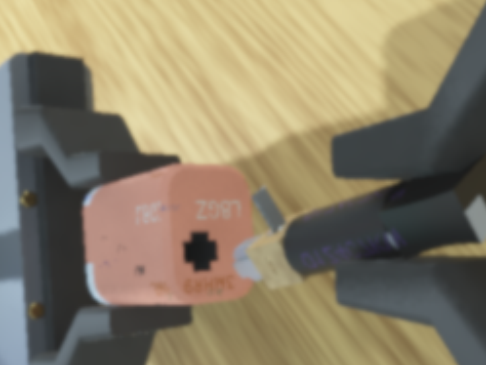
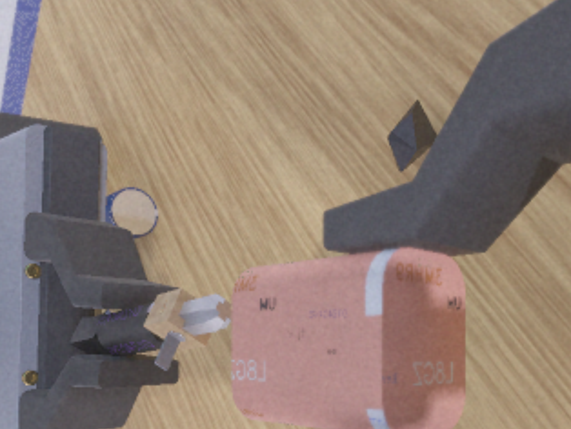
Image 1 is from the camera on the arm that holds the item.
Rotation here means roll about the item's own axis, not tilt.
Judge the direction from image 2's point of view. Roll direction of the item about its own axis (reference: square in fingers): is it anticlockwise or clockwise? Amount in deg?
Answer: Clockwise, 30 deg
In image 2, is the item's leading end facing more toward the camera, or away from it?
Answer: Toward
